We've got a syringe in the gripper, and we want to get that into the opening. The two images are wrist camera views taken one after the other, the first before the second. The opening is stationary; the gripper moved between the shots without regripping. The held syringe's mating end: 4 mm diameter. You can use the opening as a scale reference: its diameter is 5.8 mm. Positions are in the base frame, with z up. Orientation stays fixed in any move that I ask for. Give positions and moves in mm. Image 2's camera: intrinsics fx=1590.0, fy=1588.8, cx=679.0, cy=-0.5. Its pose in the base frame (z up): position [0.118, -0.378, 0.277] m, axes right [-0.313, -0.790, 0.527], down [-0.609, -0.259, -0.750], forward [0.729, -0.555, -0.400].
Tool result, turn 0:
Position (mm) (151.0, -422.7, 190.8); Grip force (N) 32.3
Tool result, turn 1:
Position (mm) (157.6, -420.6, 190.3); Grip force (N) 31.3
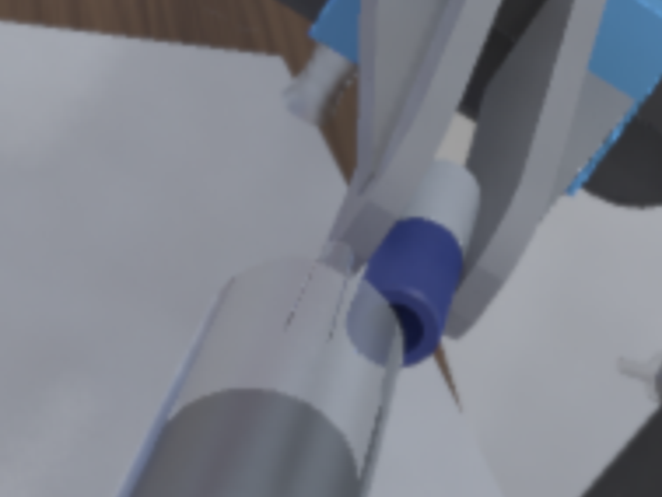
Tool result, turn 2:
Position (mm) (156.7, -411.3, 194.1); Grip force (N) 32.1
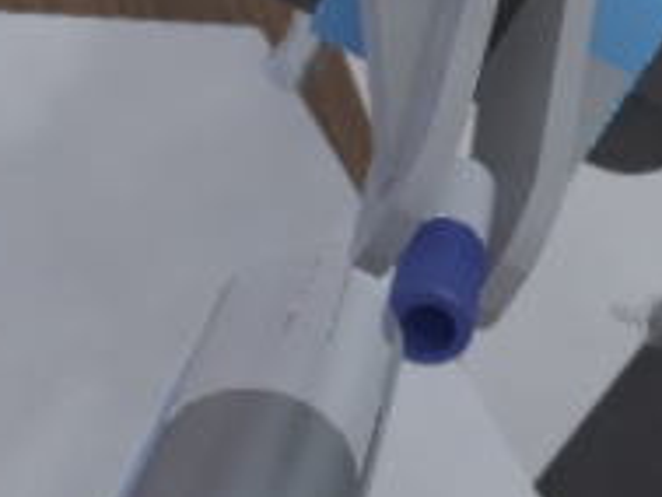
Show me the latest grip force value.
32.1 N
